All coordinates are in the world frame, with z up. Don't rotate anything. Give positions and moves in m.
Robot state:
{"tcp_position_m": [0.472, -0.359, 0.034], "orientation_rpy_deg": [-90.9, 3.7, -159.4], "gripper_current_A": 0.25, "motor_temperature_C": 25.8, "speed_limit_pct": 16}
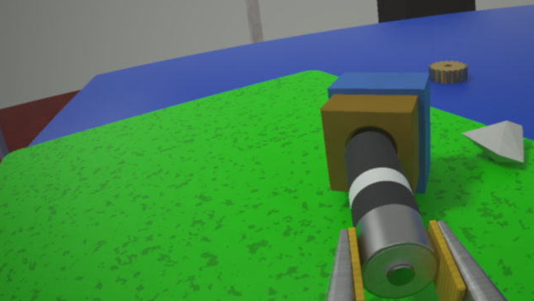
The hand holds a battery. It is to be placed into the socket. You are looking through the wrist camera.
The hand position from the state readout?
[0.472, -0.359, 0.034]
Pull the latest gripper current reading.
0.25 A
